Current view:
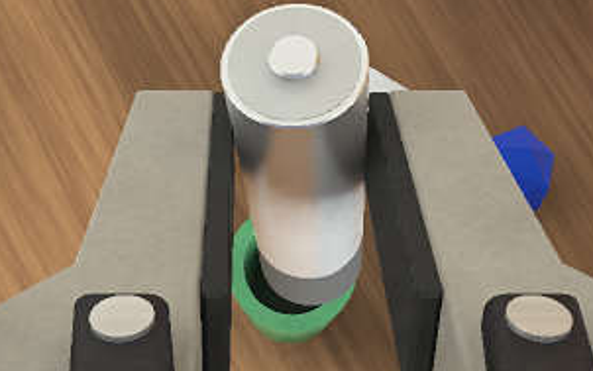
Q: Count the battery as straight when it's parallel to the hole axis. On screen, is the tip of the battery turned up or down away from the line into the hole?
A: down
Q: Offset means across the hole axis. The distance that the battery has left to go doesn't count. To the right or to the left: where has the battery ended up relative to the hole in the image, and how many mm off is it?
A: To the right, 2.6 mm
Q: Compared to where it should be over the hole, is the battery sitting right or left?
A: right
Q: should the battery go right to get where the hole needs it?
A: no
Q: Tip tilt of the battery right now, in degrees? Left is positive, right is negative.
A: -3°
